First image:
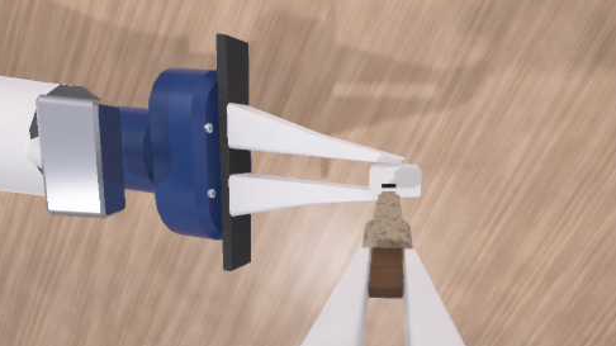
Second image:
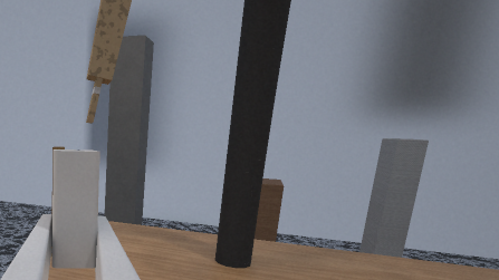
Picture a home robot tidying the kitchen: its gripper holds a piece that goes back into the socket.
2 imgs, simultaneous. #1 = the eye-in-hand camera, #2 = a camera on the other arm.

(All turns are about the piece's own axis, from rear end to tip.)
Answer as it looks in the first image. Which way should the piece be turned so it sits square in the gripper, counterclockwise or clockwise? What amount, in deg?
0 degrees
